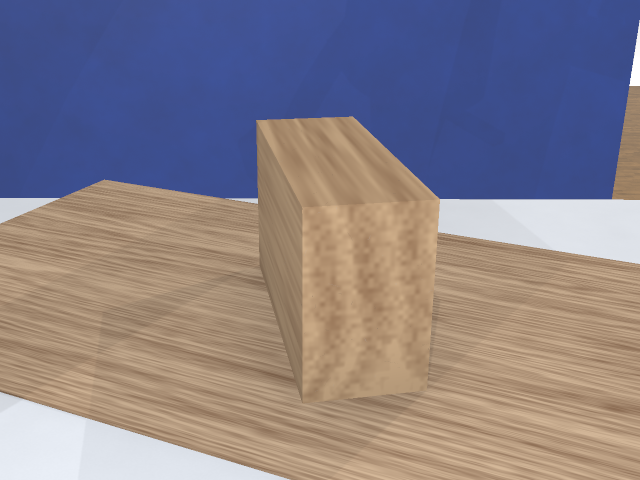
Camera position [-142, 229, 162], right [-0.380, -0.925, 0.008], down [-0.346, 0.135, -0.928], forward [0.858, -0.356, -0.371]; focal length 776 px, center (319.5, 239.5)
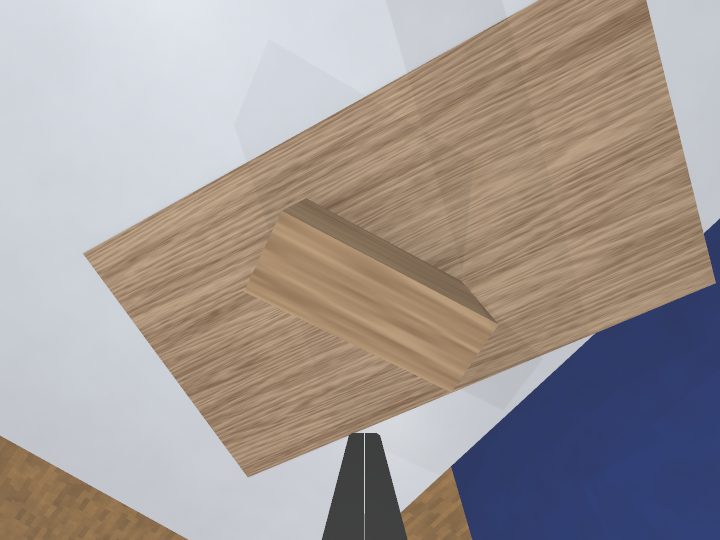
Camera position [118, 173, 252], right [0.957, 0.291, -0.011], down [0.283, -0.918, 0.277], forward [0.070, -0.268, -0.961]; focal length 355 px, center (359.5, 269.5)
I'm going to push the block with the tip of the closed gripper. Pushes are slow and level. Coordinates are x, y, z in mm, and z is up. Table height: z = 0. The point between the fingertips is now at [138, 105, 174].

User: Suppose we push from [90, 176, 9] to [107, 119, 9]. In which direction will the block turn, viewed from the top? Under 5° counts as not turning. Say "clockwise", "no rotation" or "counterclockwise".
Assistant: counterclockwise
